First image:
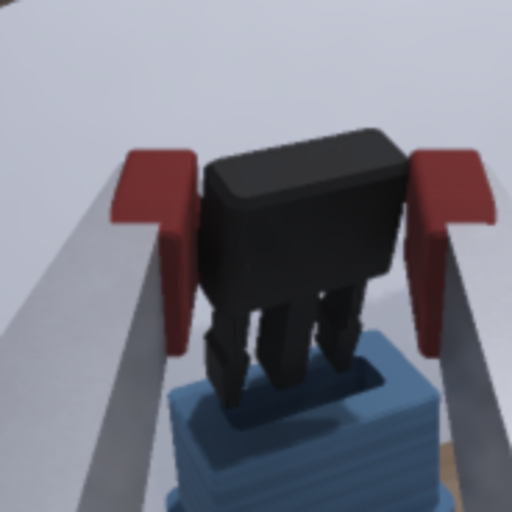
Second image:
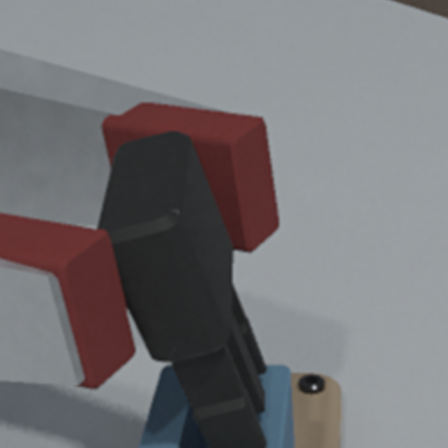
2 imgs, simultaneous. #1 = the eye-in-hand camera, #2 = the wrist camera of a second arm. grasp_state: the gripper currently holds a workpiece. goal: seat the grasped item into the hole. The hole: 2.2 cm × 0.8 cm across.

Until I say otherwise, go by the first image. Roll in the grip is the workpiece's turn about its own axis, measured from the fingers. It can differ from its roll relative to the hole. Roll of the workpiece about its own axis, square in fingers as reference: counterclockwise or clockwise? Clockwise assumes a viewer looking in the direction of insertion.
Counterclockwise
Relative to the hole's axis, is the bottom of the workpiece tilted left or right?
Left
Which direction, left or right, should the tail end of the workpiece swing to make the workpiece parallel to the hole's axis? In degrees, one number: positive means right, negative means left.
-9
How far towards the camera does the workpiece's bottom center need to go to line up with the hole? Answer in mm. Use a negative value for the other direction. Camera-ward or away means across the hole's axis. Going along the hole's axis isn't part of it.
2.7
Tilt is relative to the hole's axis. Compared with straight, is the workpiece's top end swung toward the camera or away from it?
The top end is swung toward the camera.
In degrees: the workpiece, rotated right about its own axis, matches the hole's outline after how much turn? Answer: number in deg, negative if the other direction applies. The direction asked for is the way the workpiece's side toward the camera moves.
-4
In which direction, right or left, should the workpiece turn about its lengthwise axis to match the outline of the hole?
Left
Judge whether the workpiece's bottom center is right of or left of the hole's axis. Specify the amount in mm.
Left, 3.0 mm
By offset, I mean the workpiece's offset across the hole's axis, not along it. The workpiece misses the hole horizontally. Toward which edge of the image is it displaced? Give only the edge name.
left
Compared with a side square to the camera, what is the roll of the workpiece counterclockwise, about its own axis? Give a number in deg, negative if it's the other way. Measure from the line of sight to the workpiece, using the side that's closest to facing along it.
34
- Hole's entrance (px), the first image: x=302, y=391
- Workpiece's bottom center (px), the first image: x=278, y=371
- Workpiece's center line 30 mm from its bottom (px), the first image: x=306, y=194
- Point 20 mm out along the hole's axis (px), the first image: x=294, y=259
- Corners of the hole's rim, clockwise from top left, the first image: x=213, y=399, x=362, y=353, x=390, y=383, x=236, y=433
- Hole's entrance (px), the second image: x=213, y=427
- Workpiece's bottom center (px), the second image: x=242, y=410
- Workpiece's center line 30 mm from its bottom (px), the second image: x=158, y=215
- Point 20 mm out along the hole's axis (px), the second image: x=199, y=293
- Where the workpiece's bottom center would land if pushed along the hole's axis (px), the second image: x=243, y=419
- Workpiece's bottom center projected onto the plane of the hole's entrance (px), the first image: x=279, y=380
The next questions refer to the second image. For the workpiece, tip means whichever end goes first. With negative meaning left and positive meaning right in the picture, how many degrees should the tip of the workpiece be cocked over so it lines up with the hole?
-15°
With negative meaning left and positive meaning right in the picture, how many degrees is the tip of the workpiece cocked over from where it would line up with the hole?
15°
